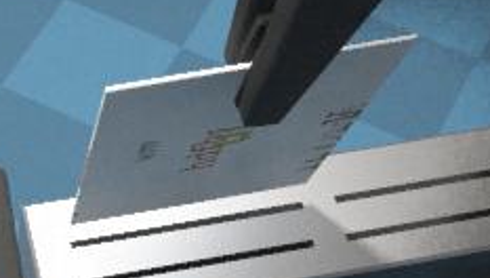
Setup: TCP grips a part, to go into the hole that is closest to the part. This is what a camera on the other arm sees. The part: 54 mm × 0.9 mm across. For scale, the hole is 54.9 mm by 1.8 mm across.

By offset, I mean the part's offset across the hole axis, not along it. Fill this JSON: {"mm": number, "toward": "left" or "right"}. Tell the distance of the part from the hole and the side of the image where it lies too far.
{"mm": 1, "toward": "left"}
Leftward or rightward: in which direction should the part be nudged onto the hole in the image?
Rightward
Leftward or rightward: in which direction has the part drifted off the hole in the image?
Leftward
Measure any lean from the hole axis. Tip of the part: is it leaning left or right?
Left.
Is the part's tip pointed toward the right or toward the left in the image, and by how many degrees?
Toward the left, 3°
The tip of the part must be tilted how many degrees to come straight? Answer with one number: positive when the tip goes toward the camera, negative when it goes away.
+7°
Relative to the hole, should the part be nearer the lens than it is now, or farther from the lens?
Nearer
